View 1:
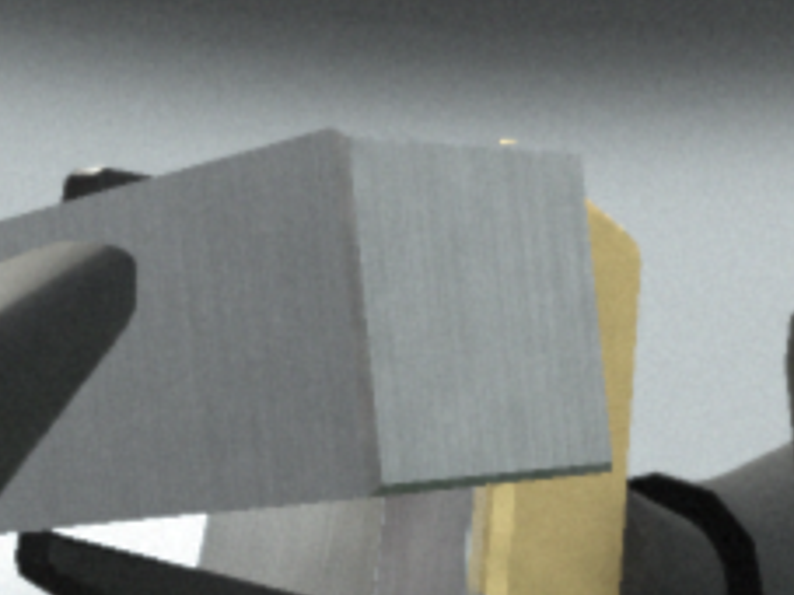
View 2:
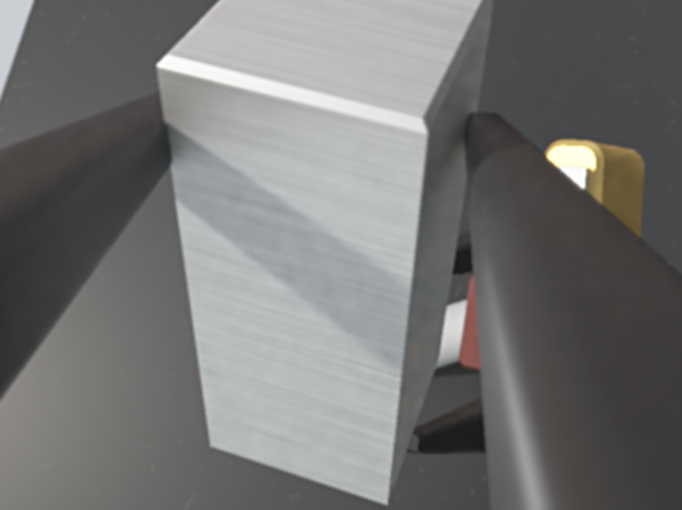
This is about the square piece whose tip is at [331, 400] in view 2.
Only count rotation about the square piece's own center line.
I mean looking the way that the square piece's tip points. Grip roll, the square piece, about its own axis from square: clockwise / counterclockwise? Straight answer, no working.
Clockwise
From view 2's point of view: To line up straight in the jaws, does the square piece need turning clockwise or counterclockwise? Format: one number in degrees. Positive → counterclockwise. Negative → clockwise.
+14
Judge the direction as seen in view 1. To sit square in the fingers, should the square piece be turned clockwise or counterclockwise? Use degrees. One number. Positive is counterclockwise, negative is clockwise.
-14
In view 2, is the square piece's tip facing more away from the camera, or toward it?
Away
